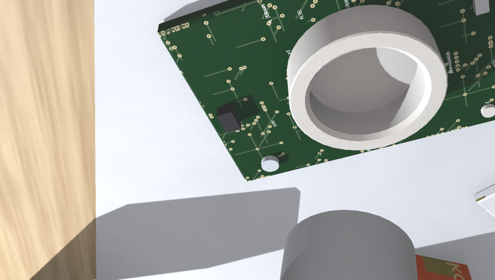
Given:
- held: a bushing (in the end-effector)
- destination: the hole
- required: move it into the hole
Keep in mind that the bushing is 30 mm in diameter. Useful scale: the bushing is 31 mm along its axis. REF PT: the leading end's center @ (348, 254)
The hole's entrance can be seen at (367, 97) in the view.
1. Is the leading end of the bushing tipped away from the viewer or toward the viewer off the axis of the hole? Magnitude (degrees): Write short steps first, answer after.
If it were straight, the bushing would be seen about 58° from end-on
It's seen about 51° from end-on
Its rear end leans 58 - 51 = 7° toward the viewer, so its leading end points away from the viewer
=> 7° away

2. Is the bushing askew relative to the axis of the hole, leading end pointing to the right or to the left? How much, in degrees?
8° right

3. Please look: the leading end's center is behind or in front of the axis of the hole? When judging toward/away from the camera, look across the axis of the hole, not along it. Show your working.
Leading end at (348, 254), hole at (367, 97)
Gap along the axis ≈ 39.9 mm
Pushed straight in, it lands at (330, 134)
Its miss has a component of 28.9 px away from the viewer
Scale that way ≈ 2.61 px/mm
Offset = 28.9 / 2.61 = 11.1 mm
=> behind

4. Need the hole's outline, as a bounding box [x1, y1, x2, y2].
[310, 50, 426, 137]

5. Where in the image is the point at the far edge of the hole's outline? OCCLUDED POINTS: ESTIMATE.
(373, 136)

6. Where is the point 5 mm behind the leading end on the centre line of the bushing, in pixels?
(347, 272)

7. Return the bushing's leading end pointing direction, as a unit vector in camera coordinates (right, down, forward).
[0.17, -0.63, 0.76]
